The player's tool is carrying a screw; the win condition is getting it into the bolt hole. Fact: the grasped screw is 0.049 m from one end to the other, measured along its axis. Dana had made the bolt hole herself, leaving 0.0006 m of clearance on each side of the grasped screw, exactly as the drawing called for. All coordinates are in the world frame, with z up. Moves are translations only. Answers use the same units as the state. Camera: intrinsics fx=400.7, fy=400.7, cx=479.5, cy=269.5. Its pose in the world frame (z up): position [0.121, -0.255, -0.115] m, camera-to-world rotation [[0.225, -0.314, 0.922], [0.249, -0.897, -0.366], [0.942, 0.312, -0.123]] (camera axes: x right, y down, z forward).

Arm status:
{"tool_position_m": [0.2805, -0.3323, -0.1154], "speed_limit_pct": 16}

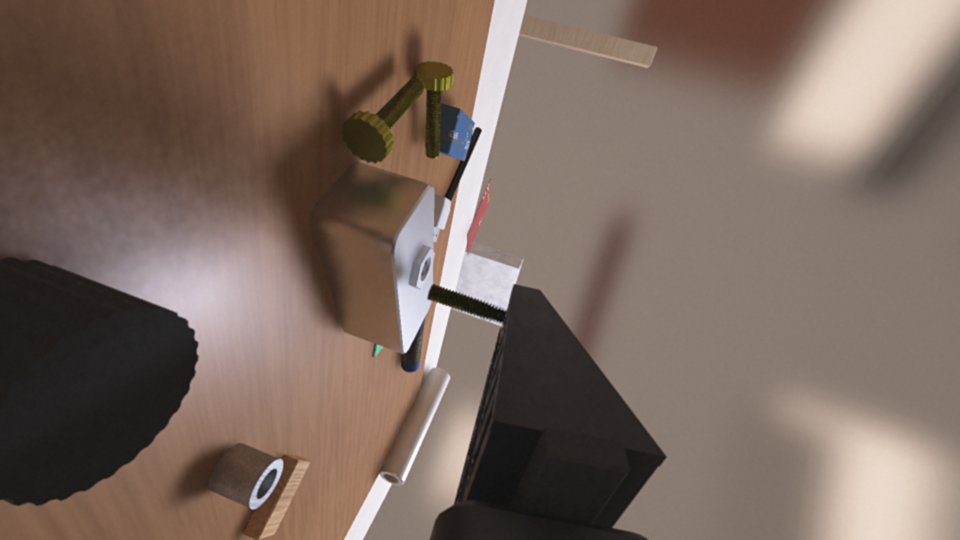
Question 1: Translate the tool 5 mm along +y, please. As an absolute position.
[0.2805, -0.3273, -0.1154]
